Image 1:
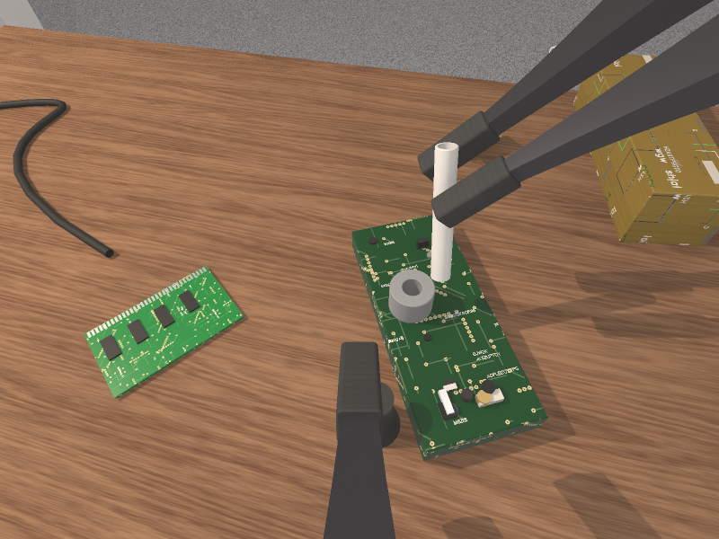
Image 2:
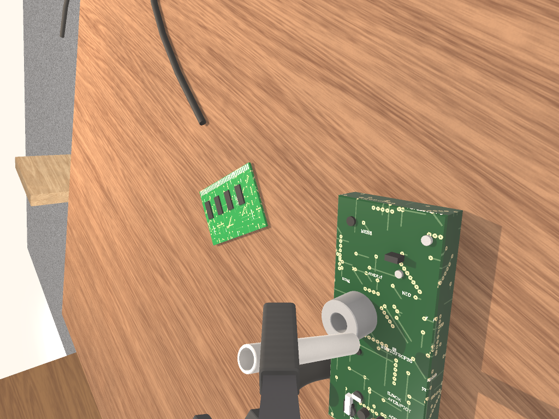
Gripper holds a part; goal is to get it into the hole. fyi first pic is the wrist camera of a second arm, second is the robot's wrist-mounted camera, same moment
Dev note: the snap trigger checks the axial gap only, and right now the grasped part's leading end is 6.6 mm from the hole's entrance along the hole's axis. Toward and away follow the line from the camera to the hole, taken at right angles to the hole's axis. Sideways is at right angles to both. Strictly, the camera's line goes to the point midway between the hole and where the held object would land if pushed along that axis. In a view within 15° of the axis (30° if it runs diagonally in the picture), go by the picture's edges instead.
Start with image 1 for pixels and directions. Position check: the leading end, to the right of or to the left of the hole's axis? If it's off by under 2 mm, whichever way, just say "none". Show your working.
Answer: Leading end at (440, 276), hole at (412, 287)
Gap along the axis ≈ 6.6 mm
Pushed straight in, it lands at (438, 284)
Its miss has a component of 25.4 px right
Scale that way ≈ 2.2 px/mm
Offset = 25.4 / 2.2 = 11.5 mm
Answer: right
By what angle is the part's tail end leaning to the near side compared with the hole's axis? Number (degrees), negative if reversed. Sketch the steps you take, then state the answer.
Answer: Leading end at (440, 276)
50 mm back along its center line: (445, 169)
If it were straight, that would be at (458, 193)
The difference has a component of 26.9 px to the far side
At about 1.81 px/mm, that's 26.9 / 1.81 = 14.9 mm
Its tail end leans asin(14.9 / 50) = 17° that way, so its leading end points to the near side
Answer: -17
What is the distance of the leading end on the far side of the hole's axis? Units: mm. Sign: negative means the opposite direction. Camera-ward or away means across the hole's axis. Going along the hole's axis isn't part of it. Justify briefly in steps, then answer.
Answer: Image 1: leading end at (440, 276), hole at (412, 287)
Image 2: leading end at (350, 343), hole at (338, 323)
Let g be the gap along the axis, d the offset away from image 1's camera, and s the offset to the right in image 1
s ≈ 11.5 mm
In image 1 it looks 6.6 mm out along the axis: 0.57 g + 0.82 d - 0.04 s = 6.6
In image 2 it looks -0.6 mm out along the axis: 0.72 g - 0.65 d - 0.24 s = -0.6
Solving: g = 6.6 mm, d = 4.0 mm
Answer: +4.0
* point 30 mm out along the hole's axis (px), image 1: (418, 244)
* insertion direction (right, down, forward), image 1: [0.02, 0.60, 0.80]
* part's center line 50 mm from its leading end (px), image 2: (267, 355)
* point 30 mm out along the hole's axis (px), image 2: (290, 348)
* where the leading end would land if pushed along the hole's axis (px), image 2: (360, 337)
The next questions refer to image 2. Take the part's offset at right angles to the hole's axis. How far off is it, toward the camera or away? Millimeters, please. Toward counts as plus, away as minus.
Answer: +7.4 mm
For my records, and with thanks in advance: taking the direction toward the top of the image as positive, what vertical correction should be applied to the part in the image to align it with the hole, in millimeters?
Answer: +9.7 mm
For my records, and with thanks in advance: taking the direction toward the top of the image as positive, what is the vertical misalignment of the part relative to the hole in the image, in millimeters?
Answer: -9.7 mm
